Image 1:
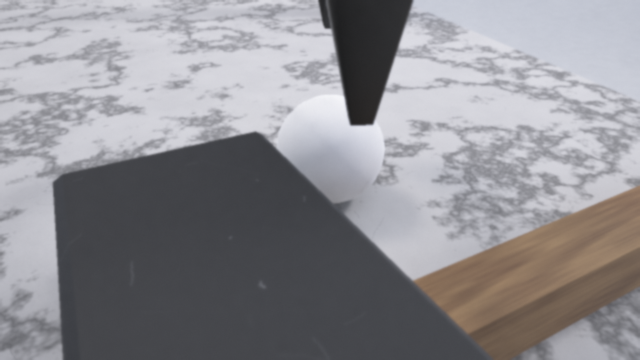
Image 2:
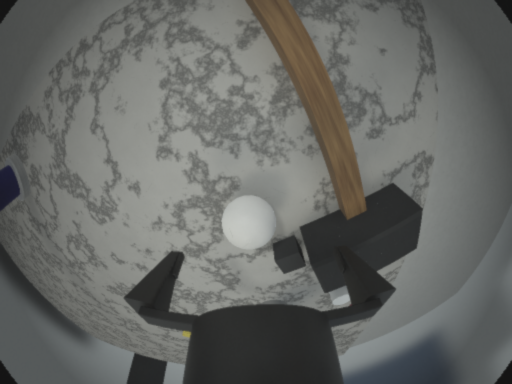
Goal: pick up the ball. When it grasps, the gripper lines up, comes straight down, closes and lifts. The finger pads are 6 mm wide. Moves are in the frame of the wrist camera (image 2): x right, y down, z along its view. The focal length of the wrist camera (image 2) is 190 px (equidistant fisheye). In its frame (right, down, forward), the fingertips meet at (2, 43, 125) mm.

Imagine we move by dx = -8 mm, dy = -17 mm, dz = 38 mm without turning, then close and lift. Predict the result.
It's held firmly, and lifts cleanly.
